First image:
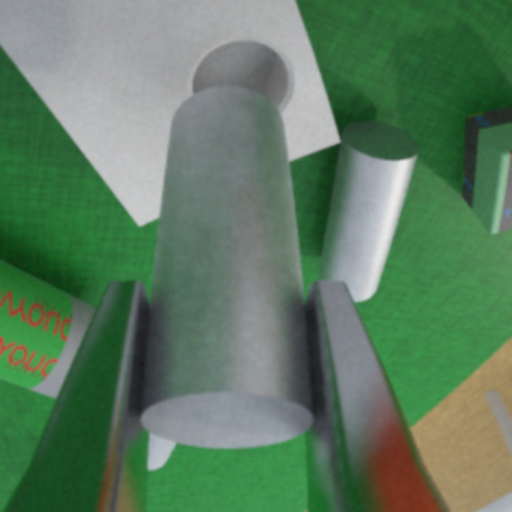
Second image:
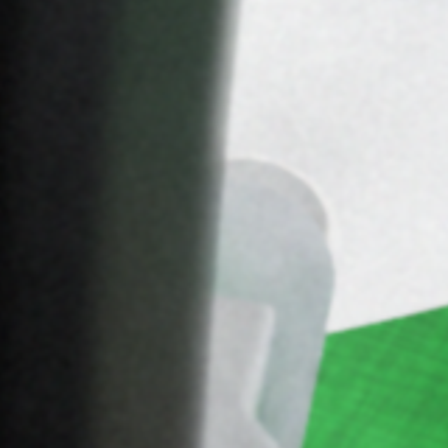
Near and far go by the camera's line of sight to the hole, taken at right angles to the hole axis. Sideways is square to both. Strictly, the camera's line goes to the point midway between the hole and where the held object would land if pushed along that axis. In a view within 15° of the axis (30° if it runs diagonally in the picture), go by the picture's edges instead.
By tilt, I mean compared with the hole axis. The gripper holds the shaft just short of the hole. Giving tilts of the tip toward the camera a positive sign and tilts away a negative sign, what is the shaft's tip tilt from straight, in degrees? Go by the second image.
-10°
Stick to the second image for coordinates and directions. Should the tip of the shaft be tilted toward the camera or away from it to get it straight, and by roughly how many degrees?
Toward the camera, 10°
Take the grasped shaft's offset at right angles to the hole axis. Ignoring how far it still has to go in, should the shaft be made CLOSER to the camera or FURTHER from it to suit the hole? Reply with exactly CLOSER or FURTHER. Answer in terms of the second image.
FURTHER
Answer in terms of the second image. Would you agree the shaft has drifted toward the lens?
Yes
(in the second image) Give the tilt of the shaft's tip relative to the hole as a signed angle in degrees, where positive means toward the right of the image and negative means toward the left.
+8°
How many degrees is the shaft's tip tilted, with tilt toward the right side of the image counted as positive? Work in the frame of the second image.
8°
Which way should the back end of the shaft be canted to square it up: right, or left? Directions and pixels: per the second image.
It should be canted right.
